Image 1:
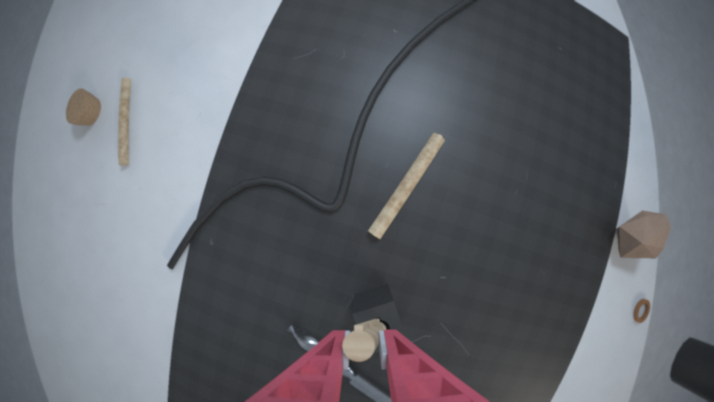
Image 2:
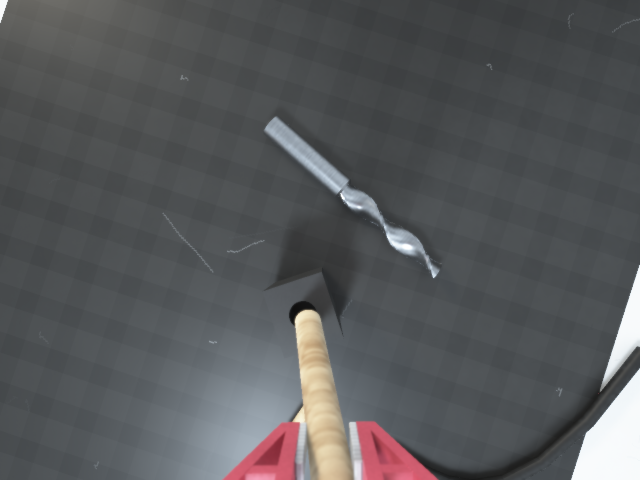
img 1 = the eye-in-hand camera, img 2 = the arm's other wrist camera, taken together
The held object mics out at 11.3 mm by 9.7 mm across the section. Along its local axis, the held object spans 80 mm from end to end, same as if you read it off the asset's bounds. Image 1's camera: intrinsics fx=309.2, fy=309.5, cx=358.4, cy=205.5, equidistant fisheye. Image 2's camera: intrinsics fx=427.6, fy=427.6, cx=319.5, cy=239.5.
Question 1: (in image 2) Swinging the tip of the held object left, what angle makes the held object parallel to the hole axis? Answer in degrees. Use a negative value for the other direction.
-6.6

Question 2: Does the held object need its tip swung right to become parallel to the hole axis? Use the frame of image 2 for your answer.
yes

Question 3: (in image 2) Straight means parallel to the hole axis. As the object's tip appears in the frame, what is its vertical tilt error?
Tip tilted up

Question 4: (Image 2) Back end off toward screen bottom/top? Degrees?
Toward screen bottom, 18.6°

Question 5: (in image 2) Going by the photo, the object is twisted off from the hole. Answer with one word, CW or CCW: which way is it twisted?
CW

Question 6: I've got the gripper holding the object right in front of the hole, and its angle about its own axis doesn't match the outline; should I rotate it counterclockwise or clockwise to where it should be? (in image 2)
Rotate it 17.4° counterclockwise.

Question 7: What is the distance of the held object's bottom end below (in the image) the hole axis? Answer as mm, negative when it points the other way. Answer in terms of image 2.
1

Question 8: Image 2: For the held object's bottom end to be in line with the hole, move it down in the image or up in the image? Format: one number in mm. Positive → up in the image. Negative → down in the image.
1
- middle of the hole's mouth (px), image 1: (380, 329)
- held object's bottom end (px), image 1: (377, 330)
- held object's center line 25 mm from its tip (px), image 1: (373, 333)
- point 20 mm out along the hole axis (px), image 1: (382, 343)
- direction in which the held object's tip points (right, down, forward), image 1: [0.13, 0.33, 0.93]
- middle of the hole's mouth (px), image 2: (303, 315)
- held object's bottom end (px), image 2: (307, 321)
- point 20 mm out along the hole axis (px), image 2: (300, 324)
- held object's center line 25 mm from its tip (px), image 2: (313, 358)
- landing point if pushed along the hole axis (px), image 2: (308, 318)
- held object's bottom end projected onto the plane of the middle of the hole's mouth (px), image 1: (376, 326)
